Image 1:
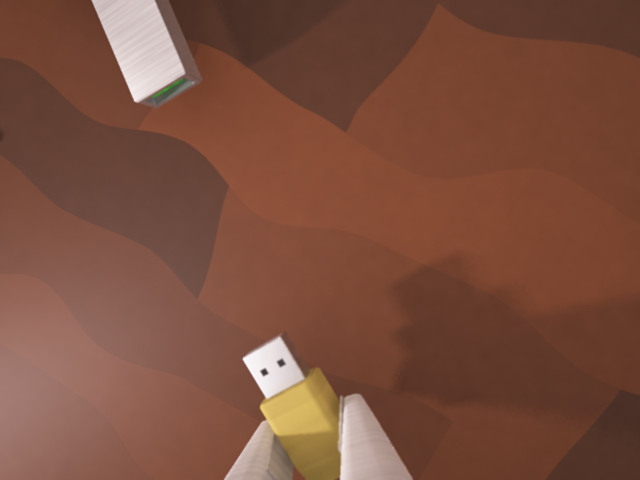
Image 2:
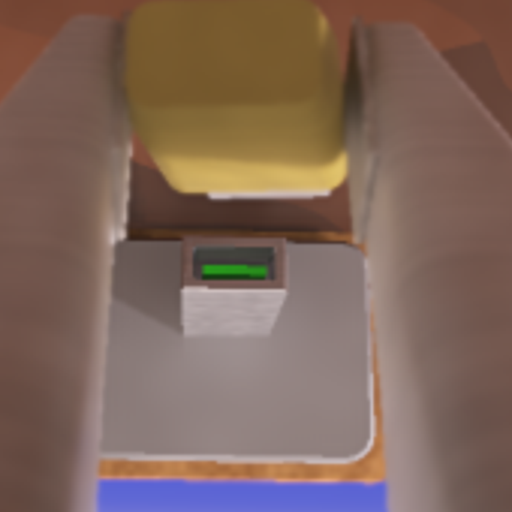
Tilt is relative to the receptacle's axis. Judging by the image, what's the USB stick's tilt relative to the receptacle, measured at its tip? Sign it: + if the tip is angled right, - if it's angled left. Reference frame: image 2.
9°
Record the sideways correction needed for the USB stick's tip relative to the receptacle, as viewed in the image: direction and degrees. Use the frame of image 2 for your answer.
Left, 9°
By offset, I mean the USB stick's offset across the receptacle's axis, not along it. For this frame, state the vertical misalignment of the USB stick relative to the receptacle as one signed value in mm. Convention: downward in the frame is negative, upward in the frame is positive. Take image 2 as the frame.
-4 mm
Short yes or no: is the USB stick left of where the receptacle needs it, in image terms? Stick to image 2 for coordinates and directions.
No
